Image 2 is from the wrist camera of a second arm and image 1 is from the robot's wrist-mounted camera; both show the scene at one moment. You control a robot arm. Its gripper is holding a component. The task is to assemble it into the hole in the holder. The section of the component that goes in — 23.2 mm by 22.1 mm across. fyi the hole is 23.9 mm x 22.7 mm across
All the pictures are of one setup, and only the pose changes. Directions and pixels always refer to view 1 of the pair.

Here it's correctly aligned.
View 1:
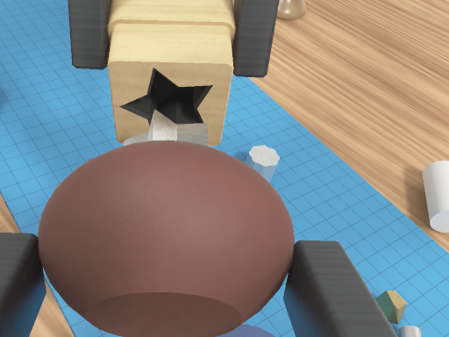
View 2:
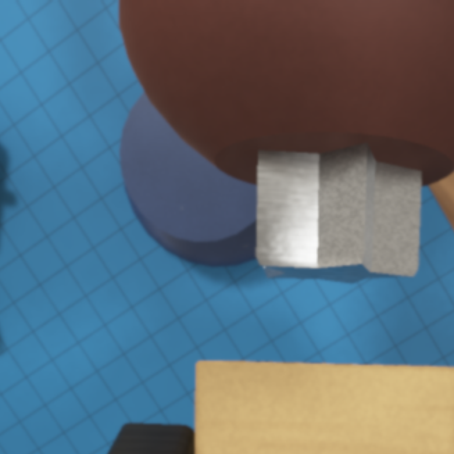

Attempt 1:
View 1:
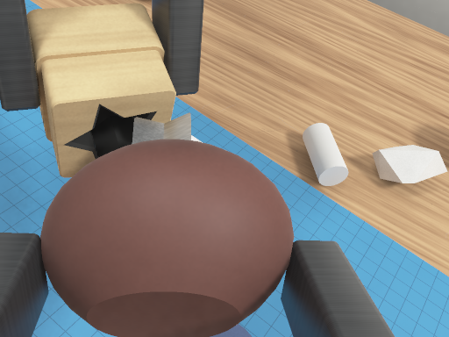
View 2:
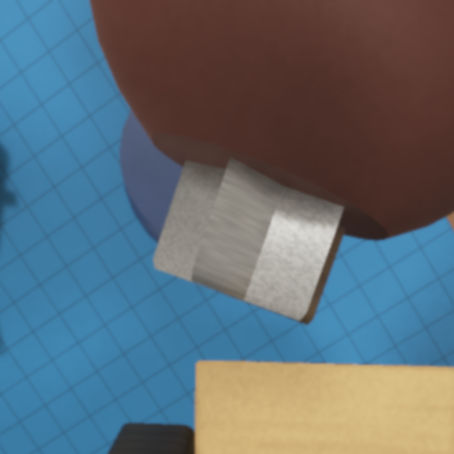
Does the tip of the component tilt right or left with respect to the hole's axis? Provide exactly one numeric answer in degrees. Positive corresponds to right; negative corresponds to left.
17
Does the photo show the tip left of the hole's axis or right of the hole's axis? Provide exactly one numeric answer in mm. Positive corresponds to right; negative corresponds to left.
14
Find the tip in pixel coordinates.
(167, 140)
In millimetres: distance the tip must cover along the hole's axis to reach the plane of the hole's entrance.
8 mm

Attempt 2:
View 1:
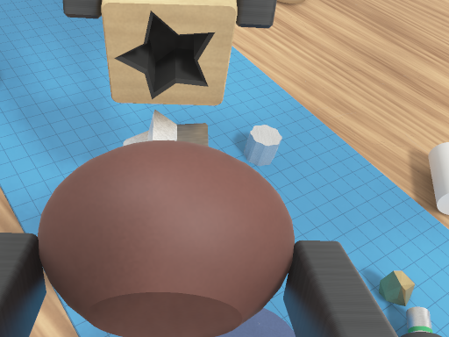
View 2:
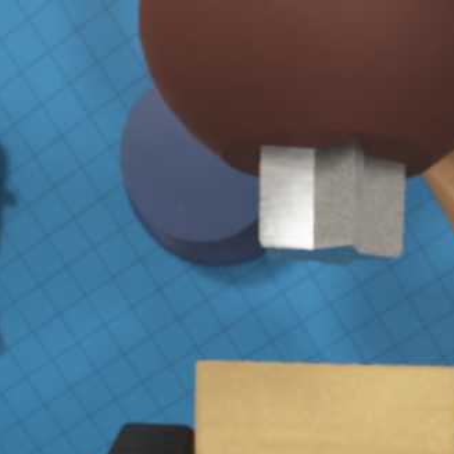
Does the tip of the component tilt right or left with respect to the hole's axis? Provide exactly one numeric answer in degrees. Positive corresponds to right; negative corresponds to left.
0
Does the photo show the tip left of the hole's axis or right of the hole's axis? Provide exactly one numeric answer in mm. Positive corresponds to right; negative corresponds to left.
1
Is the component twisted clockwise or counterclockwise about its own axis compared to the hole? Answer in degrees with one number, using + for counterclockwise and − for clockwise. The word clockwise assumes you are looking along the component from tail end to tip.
0
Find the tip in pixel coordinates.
(168, 140)
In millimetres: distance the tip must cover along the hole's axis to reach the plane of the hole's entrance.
17 mm
